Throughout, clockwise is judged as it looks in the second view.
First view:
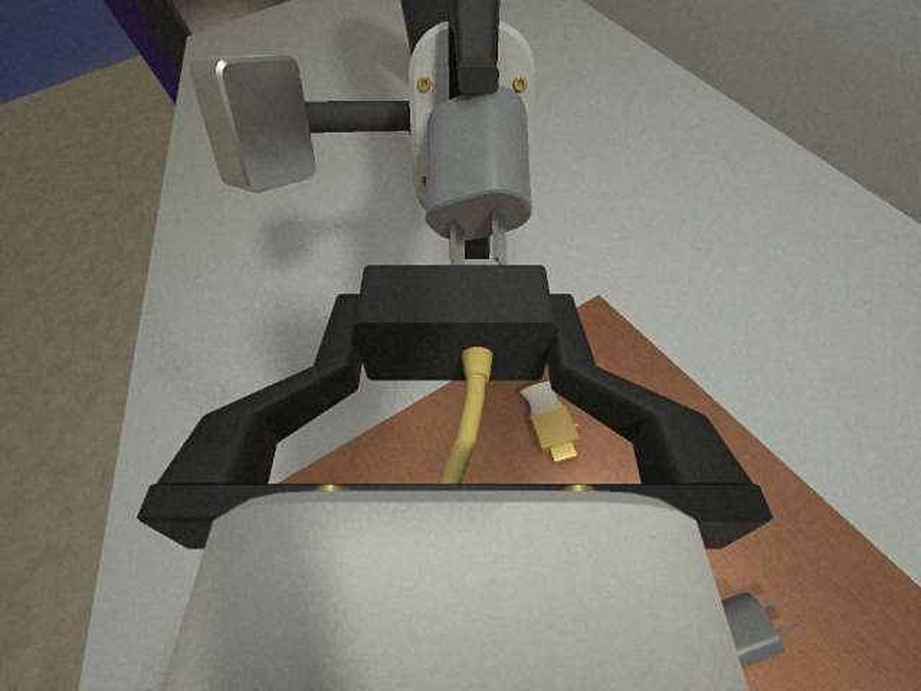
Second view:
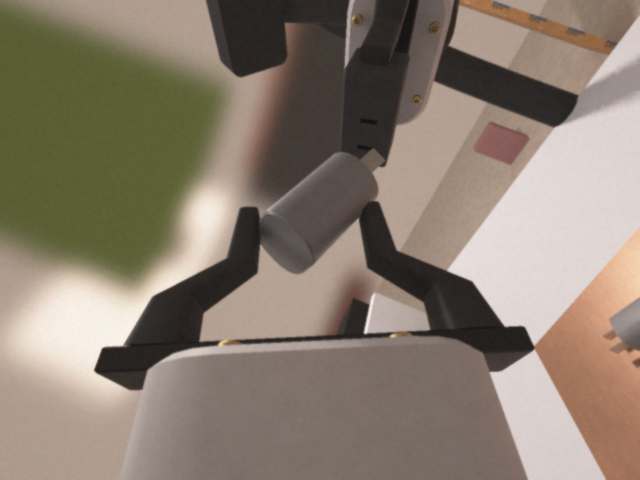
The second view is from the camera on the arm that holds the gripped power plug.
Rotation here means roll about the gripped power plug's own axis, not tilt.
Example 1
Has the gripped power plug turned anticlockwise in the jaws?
No
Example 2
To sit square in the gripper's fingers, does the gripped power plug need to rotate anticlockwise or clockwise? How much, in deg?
26 deg anticlockwise
